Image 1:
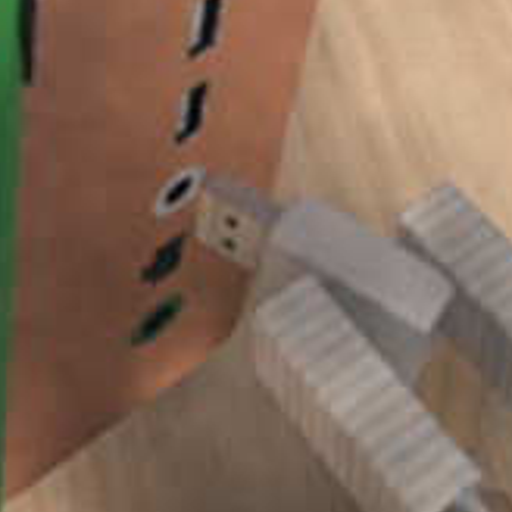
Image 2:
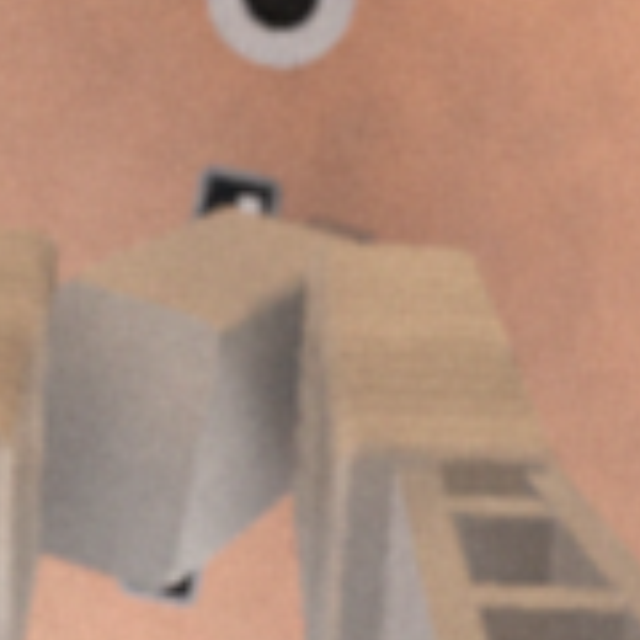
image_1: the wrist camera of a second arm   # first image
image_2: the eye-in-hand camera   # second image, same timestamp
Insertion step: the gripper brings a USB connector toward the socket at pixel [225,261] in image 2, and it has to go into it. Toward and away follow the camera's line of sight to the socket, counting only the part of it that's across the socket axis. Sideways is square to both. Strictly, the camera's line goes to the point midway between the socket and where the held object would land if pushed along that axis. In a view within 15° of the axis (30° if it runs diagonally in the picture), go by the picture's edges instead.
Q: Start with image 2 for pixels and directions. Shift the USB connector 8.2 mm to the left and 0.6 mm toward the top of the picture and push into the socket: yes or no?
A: No. Swing the USB connector's rear end 16 degrees to the right, pivoting on its leading end. Then make that move, and push it straight in.
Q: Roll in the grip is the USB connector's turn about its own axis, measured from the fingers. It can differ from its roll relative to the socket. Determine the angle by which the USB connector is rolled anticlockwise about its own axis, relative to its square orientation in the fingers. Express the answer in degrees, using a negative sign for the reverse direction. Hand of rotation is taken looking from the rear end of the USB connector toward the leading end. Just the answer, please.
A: -9
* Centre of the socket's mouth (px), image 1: [190, 113]
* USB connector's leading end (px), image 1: [205, 202]
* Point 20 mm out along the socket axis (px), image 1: [282, 204]
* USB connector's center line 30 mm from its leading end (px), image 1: [392, 312]
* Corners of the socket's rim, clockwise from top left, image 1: [182, 94], [208, 78], [199, 130], [174, 146]
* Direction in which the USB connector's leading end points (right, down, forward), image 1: [-0.82, -0.42, 0.40]
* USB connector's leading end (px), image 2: [328, 307]
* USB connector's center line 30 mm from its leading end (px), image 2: [158, 410]
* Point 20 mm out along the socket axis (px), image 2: [198, 320]
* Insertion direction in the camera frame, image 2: [0.05, -0.21, 0.98]
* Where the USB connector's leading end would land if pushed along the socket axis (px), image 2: [336, 270]
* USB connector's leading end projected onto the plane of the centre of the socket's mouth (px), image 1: [148, 143]
